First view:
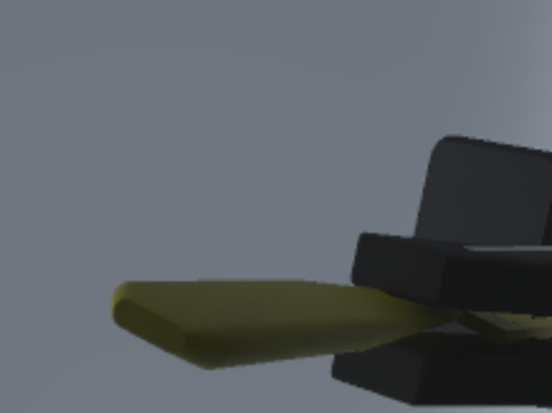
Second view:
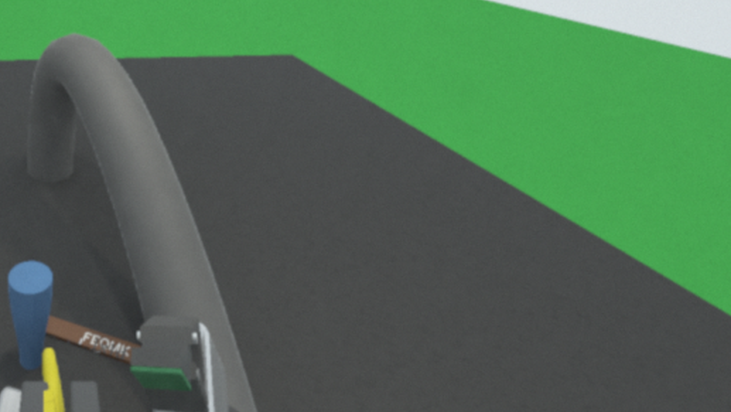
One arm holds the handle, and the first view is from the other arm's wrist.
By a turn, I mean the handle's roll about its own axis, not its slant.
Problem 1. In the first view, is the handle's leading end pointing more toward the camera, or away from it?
toward
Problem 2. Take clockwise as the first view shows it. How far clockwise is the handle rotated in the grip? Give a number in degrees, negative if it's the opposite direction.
13
